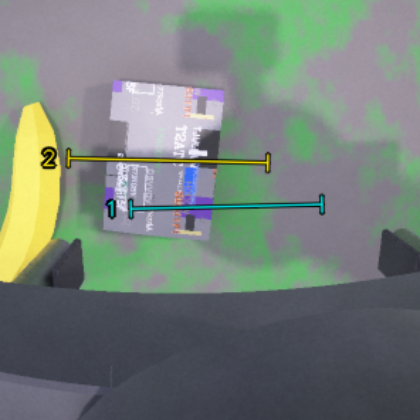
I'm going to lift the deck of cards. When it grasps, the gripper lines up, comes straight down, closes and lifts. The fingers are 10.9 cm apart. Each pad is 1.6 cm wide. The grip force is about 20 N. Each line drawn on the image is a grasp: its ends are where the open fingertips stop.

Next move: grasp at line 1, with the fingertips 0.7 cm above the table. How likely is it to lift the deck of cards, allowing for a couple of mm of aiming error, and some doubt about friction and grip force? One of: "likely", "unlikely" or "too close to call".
unlikely
